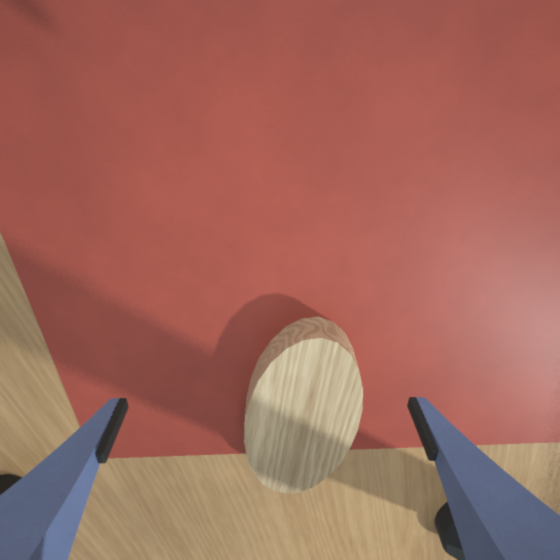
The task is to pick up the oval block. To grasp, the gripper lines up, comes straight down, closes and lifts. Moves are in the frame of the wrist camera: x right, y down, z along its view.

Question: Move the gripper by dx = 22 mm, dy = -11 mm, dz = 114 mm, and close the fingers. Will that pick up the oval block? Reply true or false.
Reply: false

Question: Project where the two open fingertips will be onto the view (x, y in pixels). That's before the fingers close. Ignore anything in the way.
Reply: (238, 324) and (383, 324)
